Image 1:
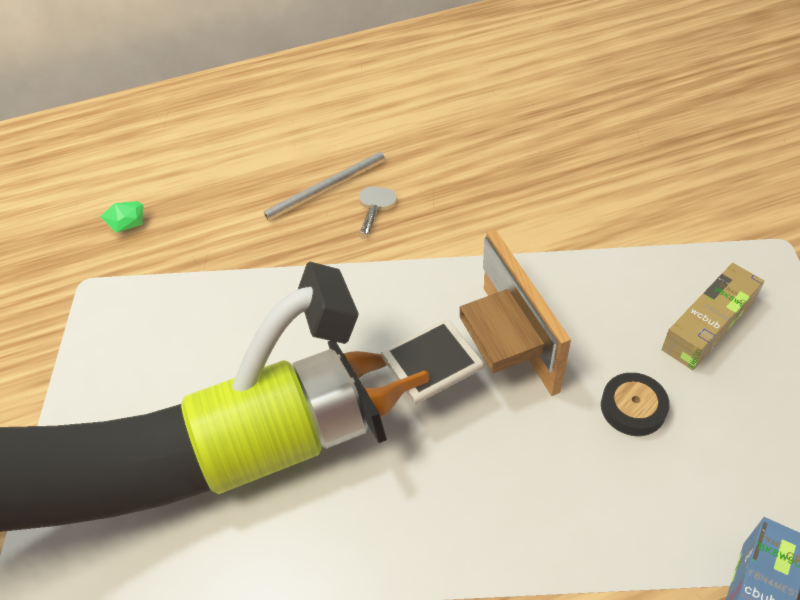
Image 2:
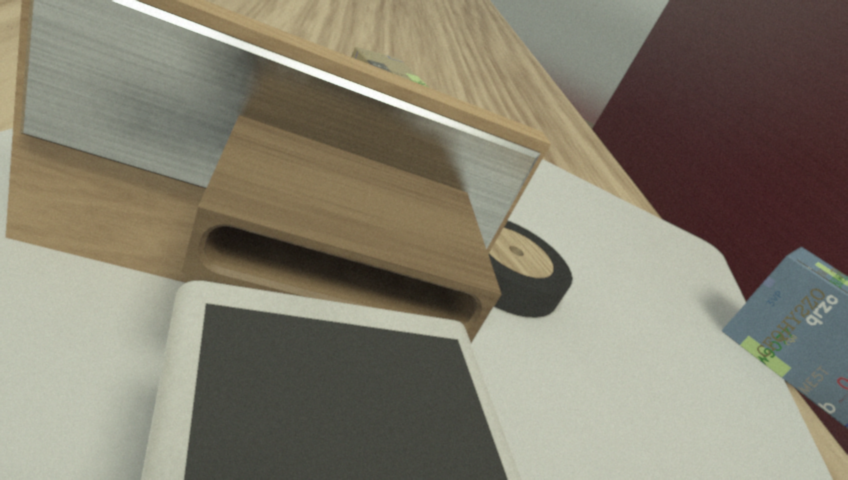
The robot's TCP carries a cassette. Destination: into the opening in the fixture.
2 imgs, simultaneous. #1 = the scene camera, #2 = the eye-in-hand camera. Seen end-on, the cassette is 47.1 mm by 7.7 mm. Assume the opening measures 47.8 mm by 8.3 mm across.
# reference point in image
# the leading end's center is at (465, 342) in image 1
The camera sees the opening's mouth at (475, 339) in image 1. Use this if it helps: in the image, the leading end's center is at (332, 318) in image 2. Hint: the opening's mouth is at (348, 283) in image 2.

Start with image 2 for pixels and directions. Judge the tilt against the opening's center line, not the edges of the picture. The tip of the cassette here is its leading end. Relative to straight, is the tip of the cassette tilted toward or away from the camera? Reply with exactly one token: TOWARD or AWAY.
TOWARD

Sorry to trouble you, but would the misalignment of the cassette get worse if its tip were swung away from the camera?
No

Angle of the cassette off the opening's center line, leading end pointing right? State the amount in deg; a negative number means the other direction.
-7

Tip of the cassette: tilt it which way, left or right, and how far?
7° to the right

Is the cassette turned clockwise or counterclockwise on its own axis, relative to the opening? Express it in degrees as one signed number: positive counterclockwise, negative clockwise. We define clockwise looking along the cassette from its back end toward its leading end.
1

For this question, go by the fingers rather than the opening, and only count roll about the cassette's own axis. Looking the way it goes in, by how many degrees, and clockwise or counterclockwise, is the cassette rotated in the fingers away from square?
It's rotated 25° clockwise away from square.

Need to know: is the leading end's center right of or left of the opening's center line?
Left

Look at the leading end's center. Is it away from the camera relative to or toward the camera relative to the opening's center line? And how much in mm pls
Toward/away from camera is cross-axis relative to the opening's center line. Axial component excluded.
2 mm away

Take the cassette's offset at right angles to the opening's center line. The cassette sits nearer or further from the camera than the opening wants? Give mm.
Further, 2 mm.
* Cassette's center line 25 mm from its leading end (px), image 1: (434, 358)
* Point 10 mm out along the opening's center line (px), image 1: (462, 344)
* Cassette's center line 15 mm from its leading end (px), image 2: (341, 391)
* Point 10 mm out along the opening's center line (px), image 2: (347, 322)
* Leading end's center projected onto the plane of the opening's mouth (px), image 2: (333, 291)
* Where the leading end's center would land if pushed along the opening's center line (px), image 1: (474, 339)

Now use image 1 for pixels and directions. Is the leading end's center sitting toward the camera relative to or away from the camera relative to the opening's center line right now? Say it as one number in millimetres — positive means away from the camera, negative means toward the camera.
3

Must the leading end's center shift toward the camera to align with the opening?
Yes
